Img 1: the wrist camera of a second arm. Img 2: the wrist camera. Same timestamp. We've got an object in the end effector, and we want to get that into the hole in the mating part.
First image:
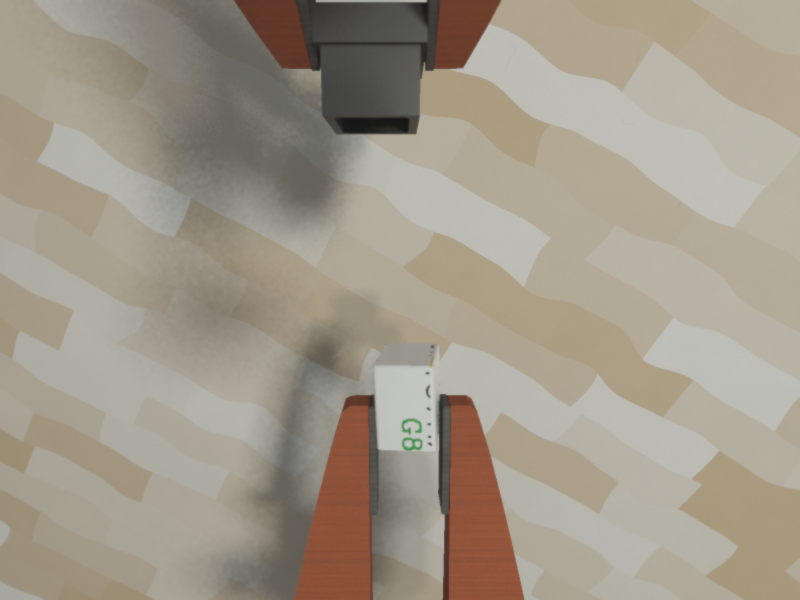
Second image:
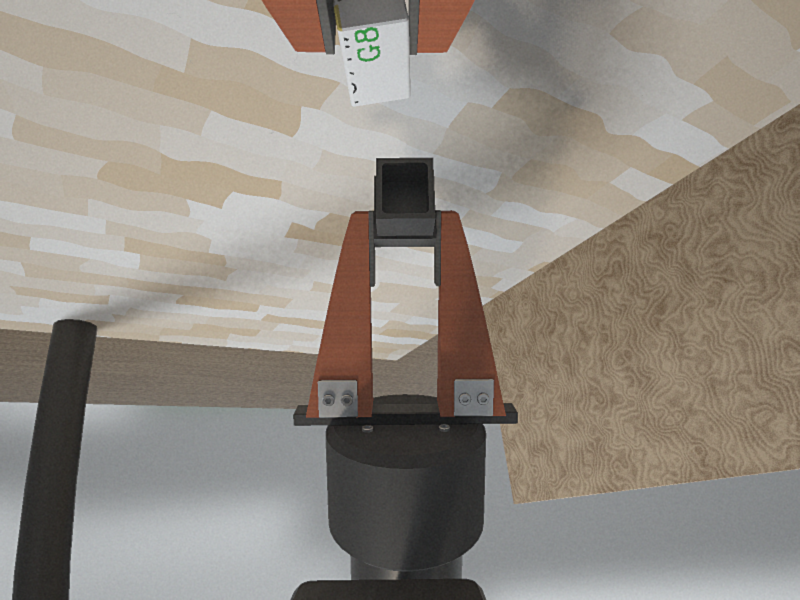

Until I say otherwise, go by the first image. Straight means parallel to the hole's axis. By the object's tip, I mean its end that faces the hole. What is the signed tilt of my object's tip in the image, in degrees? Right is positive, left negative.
-2.4°
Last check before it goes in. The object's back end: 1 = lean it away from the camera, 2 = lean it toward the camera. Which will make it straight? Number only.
2
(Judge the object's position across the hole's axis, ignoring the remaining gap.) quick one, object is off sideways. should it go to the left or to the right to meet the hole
to the left
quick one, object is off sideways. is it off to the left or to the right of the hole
to the right
